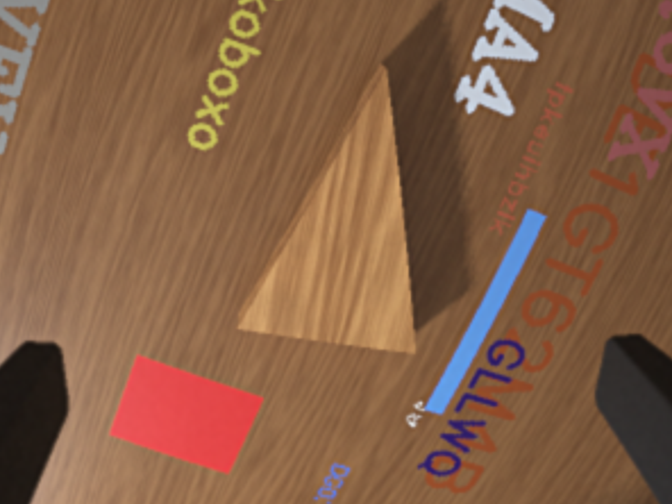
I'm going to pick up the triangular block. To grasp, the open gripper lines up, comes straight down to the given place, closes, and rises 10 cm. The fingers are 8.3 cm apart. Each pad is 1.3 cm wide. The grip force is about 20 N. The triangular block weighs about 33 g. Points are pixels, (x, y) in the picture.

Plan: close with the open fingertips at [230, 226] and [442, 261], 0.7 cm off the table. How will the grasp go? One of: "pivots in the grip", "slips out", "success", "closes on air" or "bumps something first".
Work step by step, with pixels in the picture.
Way in: clear.
The fingers overlap it by 0.7 cm from their tips.
Width at the pads: 4.9 cm
Once gripped, the pads press on it about 20° from head-on.
Weight: about 33 g
Center of mass: [345, 251], 0.2 cm horizontally from the middle of where it's gripped
The pads can hold that.
Answer: success
